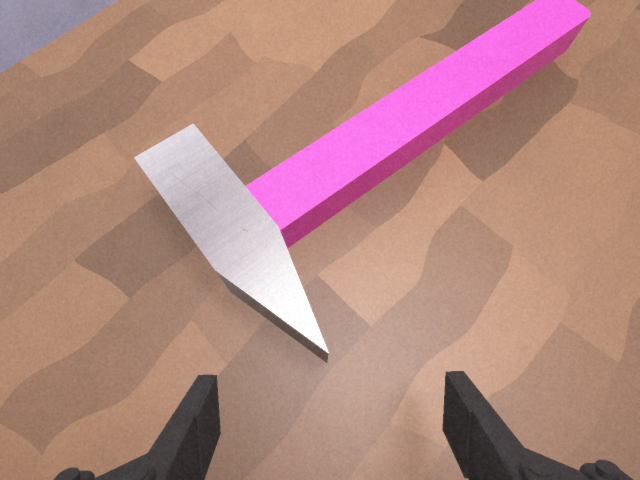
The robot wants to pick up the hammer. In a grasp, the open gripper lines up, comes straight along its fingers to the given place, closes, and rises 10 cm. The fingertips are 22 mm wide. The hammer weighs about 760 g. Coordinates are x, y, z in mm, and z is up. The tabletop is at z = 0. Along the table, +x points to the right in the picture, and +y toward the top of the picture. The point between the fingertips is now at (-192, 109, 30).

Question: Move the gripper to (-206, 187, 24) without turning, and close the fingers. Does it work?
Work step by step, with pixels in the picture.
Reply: Open fingertips: (208, 209) and (384, 206)
Their height above the table: 24 mm
Way in: a finger hits the hammer at (193, 240).
Answer: No.

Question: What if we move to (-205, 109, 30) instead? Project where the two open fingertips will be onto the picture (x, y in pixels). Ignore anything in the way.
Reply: (181, 404) and (406, 401)

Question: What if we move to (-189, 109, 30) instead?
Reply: (227, 404) and (452, 401)

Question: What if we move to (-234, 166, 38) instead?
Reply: (120, 243) and (321, 240)
